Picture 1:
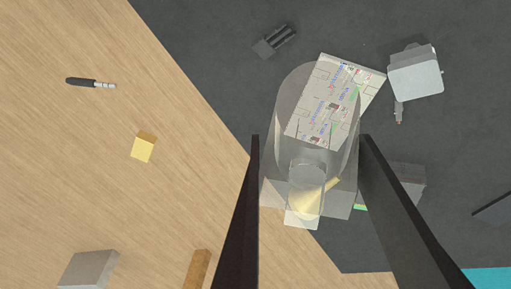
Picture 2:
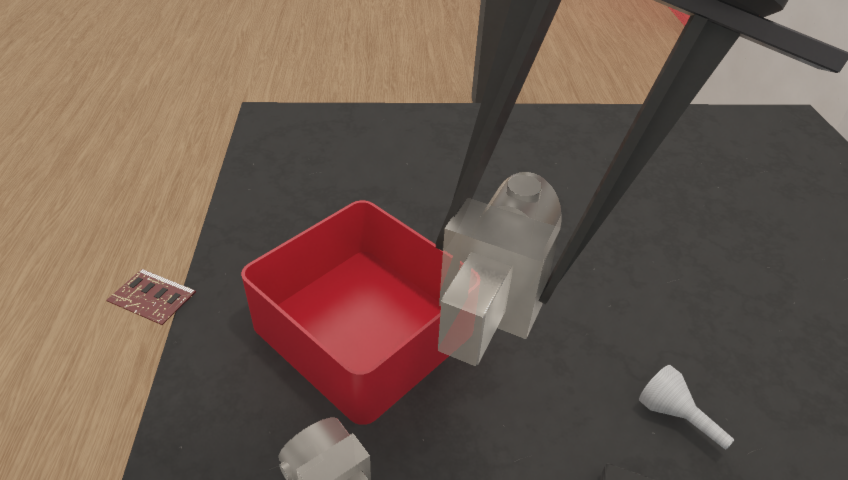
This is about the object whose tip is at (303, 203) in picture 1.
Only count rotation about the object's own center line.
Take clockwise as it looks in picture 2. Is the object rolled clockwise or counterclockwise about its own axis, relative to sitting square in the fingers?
counterclockwise
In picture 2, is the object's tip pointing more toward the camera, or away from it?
toward
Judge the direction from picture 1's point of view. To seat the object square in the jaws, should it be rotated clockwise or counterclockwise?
counterclockwise
